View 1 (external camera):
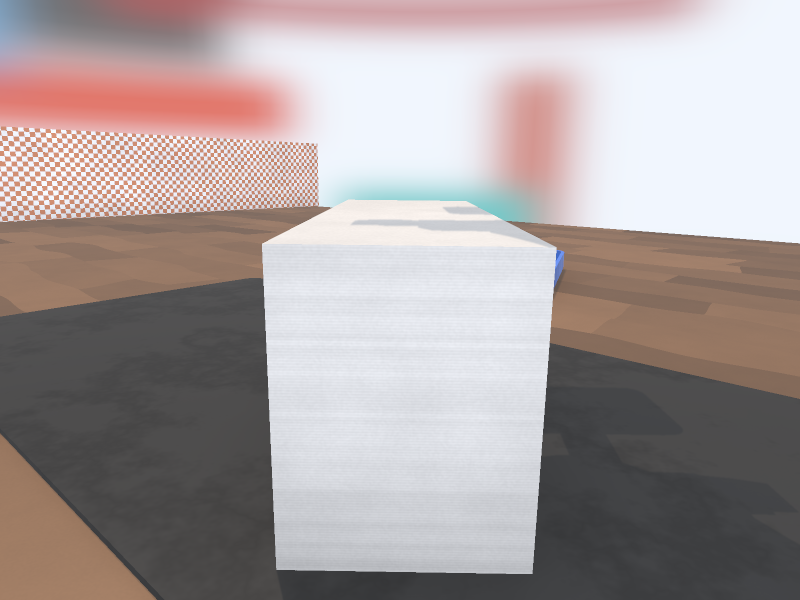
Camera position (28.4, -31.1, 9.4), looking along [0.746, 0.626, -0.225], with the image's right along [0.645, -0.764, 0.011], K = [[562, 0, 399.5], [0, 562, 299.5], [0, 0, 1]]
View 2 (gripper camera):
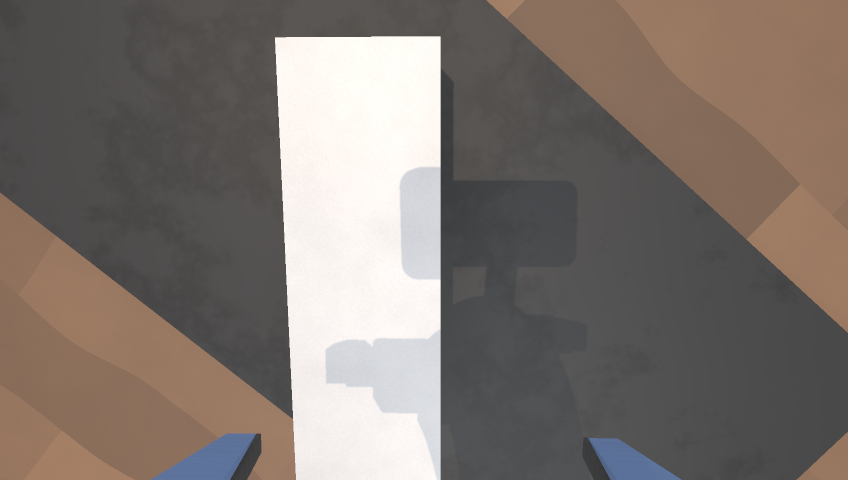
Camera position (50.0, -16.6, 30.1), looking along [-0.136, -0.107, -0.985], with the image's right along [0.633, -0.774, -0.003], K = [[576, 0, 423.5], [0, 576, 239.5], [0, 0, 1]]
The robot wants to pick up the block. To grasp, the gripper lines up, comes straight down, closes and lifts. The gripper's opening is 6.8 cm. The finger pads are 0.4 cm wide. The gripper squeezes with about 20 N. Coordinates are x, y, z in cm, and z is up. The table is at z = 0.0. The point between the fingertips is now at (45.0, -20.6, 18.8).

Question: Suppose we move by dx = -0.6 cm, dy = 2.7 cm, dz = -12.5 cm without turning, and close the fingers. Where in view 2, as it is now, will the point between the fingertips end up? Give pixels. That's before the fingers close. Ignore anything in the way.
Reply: (366, 262)

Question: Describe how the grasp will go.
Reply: It's held firmly, and lifts cleanly.
